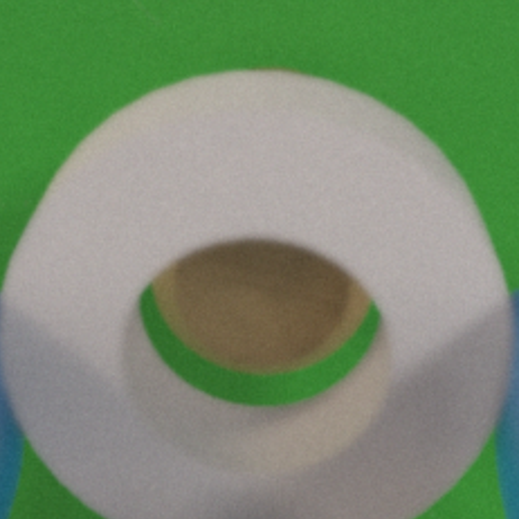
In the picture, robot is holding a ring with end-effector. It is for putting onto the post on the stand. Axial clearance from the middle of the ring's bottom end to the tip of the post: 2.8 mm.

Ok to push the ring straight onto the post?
Yes. It's lined up and straight, so slide it straight on.
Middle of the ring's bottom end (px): (260, 302)
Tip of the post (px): (262, 289)
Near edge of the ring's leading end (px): (278, 71)
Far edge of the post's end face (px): (255, 364)
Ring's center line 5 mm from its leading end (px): (258, 333)
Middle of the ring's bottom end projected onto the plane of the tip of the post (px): (261, 286)
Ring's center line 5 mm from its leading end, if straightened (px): (257, 334)
